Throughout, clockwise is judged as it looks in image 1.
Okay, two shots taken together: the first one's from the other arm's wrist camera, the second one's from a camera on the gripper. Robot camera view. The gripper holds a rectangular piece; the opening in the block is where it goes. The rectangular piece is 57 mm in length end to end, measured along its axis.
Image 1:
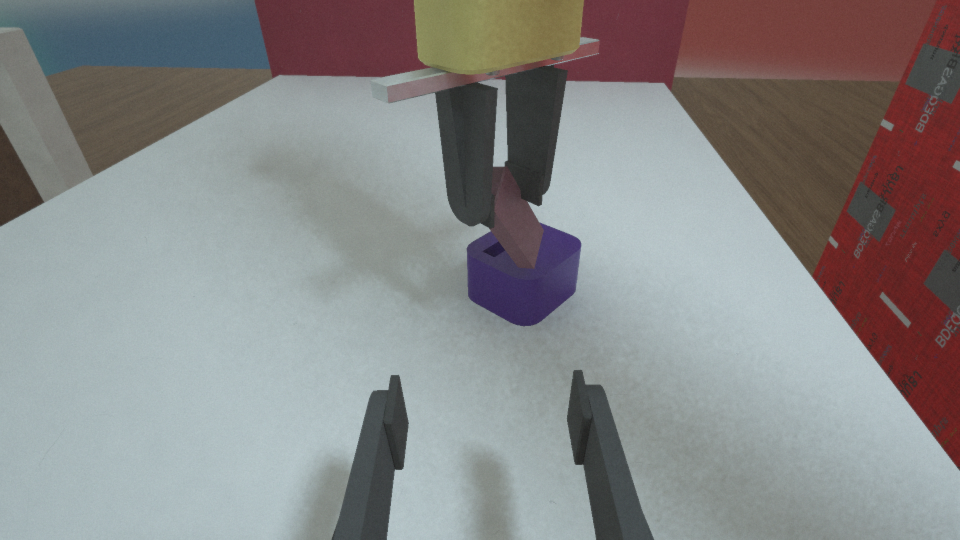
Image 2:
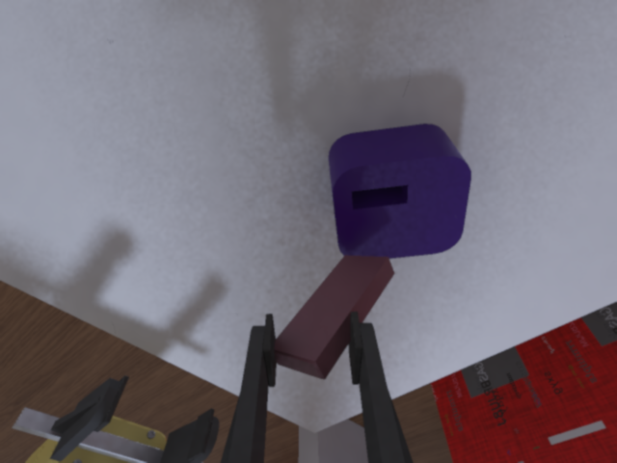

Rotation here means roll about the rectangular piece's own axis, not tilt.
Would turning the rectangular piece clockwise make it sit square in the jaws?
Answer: yes
